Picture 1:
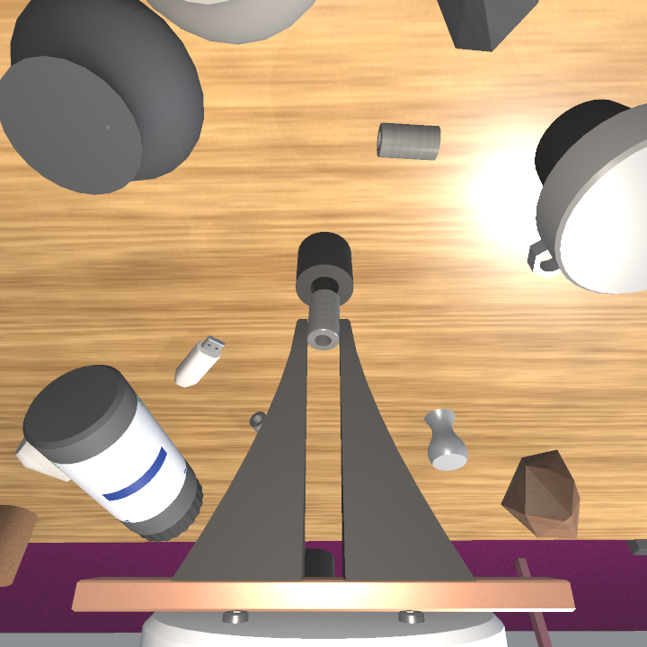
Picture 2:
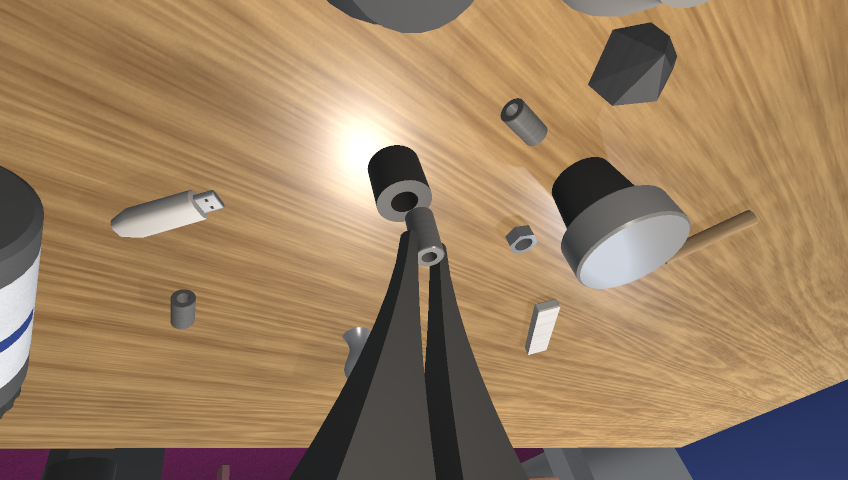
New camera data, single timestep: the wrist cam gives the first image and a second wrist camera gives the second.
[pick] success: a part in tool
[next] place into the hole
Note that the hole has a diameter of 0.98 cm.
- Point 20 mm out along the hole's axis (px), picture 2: (417, 244)

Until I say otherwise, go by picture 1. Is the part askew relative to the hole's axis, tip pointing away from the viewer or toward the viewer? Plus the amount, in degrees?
2° toward
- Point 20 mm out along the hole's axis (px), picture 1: (324, 329)
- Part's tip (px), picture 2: (419, 217)
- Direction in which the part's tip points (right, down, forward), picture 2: [-0.19, -0.75, 0.63]
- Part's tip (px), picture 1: (324, 300)
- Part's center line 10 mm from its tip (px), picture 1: (323, 323)
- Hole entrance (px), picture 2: (404, 202)

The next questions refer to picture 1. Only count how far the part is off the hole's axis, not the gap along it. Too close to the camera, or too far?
Too close.
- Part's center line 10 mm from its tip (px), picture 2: (424, 239)
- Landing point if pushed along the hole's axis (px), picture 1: (324, 279)

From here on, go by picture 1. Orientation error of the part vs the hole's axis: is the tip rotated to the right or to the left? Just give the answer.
Right

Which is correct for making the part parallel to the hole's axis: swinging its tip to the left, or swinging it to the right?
Left
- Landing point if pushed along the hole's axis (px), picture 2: (411, 195)
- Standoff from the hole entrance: 11 mm
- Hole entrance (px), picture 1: (324, 288)

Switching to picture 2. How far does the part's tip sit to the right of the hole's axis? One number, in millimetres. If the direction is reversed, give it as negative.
3
